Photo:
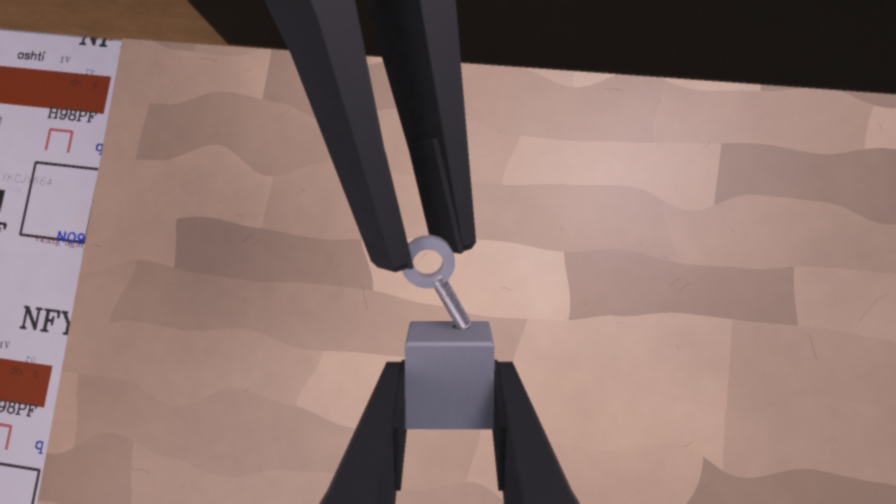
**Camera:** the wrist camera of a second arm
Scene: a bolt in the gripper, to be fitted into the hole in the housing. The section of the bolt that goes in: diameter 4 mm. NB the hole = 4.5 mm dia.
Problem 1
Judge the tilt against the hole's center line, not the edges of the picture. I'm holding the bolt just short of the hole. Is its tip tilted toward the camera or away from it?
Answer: Away from the camera.

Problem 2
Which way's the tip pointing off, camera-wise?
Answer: Away from the camera.

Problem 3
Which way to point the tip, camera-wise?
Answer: Toward the camera.

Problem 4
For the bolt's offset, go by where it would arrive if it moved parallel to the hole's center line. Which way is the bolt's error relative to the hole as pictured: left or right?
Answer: Right

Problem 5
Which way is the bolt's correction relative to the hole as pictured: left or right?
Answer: Left

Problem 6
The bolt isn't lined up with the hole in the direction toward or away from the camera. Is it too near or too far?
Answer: Too near

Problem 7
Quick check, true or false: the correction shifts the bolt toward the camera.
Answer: False

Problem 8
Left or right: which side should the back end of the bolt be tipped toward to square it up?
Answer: Right

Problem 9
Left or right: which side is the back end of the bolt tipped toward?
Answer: Left
